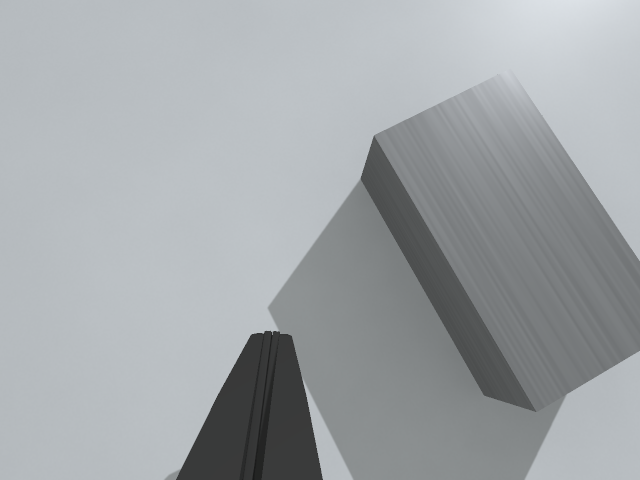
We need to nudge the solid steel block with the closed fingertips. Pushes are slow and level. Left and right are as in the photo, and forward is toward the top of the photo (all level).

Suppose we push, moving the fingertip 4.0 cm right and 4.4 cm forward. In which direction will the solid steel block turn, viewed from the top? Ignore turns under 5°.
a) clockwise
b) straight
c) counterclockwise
a

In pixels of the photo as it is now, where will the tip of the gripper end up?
(429, 176)

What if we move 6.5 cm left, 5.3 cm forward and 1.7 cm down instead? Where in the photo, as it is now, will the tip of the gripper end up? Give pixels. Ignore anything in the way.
(62, 163)

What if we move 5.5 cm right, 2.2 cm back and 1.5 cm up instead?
(536, 462)
